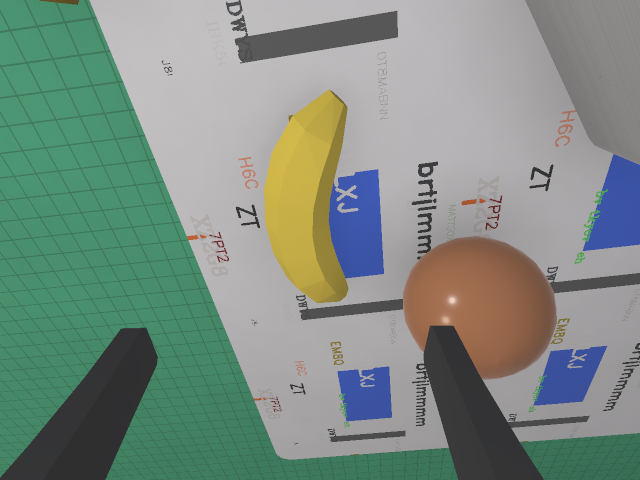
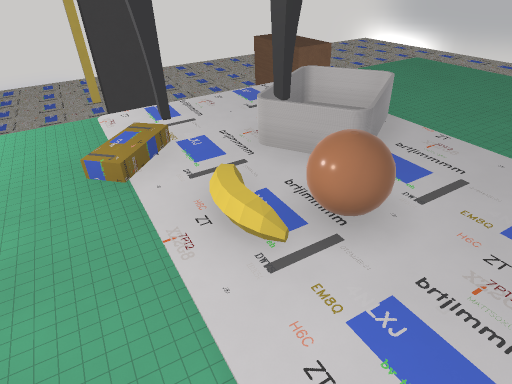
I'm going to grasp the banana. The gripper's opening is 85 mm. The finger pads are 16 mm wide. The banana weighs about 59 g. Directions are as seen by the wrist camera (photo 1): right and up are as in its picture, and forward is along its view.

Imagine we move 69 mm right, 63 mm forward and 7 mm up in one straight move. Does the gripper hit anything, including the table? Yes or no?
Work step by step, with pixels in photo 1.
Path of the gripper's tip: (289, 341) to (439, 289)
Height above the table: 93 mm to 36 mm
After 48 mm, a finger hits the ball at (496, 320).
Answer: Yes
